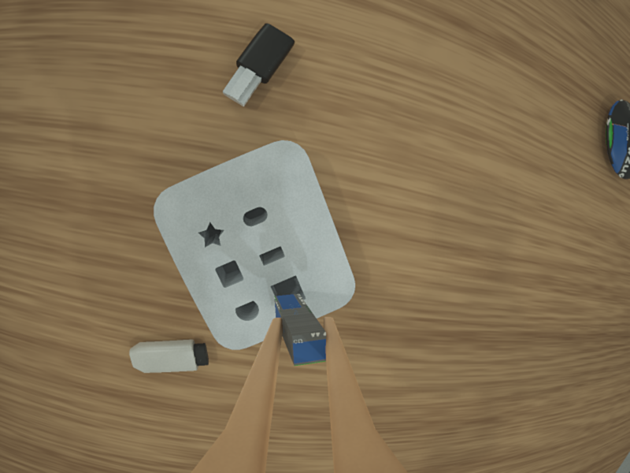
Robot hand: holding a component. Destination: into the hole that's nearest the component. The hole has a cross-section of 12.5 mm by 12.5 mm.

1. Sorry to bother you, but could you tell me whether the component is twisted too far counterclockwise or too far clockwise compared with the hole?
Clockwise

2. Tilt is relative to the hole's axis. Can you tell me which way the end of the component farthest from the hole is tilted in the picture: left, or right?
Right

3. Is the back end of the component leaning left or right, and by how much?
Right, 4°

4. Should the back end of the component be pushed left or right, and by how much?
Left, 4°

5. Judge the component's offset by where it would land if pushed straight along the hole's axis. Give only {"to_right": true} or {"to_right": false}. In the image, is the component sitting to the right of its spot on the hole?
{"to_right": false}

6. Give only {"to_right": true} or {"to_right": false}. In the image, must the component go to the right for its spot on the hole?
{"to_right": true}

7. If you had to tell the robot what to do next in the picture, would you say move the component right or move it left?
I'd say move it right.

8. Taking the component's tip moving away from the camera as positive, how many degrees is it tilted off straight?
3°

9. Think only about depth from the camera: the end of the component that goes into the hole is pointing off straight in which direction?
Away from the camera

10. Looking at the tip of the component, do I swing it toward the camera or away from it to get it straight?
Toward

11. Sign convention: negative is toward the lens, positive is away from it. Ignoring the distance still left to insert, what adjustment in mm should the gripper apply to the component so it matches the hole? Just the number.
-3.3

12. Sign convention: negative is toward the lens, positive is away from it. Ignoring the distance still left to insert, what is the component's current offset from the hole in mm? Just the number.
3.3

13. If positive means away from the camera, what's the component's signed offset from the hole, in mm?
+3.3 mm
